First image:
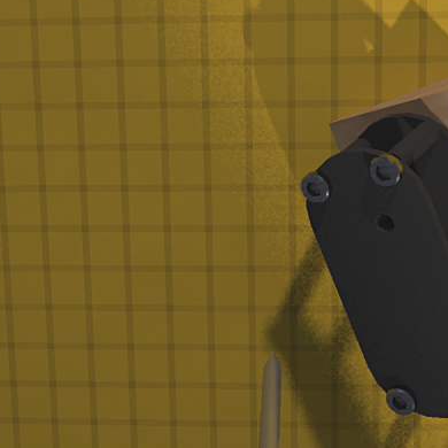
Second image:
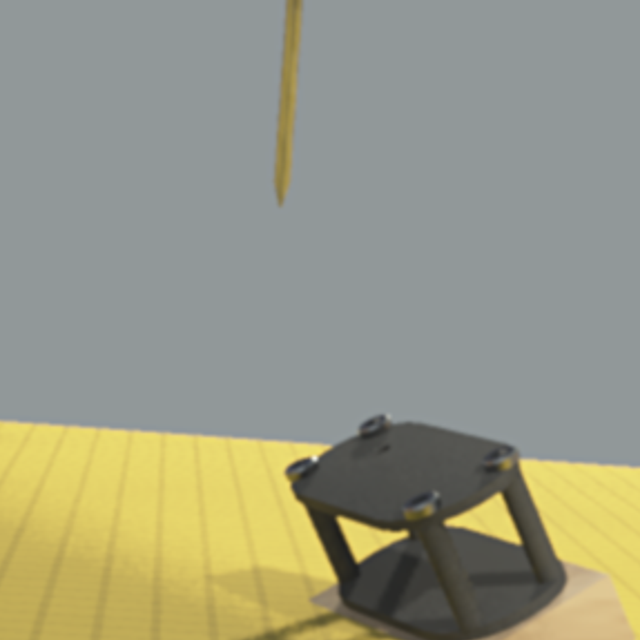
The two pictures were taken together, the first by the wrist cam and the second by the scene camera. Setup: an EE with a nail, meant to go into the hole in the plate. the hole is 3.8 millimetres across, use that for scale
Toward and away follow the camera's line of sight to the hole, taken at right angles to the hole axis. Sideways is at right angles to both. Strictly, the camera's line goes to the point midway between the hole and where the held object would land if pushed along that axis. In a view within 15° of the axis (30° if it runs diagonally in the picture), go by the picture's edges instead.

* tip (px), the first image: (273, 353)
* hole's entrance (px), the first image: (384, 223)
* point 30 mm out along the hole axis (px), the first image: (319, 289)
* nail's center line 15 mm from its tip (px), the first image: (270, 410)
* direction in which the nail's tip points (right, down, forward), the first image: [0.08, -0.39, 0.92]
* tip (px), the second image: (280, 207)
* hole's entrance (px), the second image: (379, 450)
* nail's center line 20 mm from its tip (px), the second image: (288, 95)
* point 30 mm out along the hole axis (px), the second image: (316, 305)
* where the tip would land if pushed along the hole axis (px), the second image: (386, 451)
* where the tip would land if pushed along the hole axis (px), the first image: (390, 232)
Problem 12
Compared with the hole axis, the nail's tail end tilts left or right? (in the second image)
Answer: right
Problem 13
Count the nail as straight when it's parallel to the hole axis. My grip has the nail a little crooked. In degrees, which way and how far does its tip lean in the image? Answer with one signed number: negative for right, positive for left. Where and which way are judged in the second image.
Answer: 27°
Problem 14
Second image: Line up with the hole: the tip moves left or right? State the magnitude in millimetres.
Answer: 1 mm left
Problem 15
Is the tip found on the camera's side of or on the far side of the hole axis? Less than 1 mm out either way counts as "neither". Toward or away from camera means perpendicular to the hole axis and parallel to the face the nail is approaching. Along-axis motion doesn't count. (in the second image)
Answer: camera's side
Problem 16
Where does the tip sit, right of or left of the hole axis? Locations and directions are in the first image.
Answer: right
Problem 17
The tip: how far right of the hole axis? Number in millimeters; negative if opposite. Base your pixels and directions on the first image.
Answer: 2
